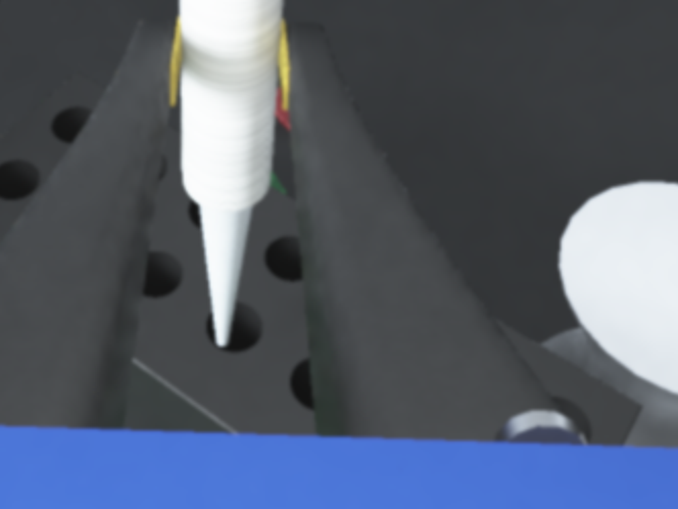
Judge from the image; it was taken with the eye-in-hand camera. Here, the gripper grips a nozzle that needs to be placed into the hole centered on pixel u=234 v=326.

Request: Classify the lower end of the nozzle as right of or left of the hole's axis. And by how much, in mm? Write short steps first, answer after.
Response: Lower end at (222, 341), hole at (234, 326)
Gap along the axis ≈ 10.1 mm
Pushed straight in, it lands at (221, 367)
Its miss has a component of 11.3 px left
Scale that way ≈ 4.84 px/mm
Offset = 11.3 / 4.84 = 2.3 mm
So: left, 2.3 mm
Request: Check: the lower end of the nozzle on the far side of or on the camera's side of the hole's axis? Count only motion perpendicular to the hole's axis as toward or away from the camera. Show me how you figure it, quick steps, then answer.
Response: Lower end at (222, 341), hole at (234, 326)
Gap along the axis ≈ 10.1 mm
Pushed straight in, it lands at (221, 367)
Its miss has a component of 41.6 px towards the camera
Scale that way ≈ 4.38 px/mm
Offset = 41.6 / 4.38 = 9.5 mm
So: camera's side
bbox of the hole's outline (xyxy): [205, 301, 262, 352]
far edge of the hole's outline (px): (235, 301)
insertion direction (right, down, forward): [-0.01, 0.74, 0.67]
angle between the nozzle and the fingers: 64 deg
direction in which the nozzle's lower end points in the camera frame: [-0.01, 0.74, 0.68]
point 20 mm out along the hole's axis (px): (236, 271)
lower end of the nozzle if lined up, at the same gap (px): (235, 299)
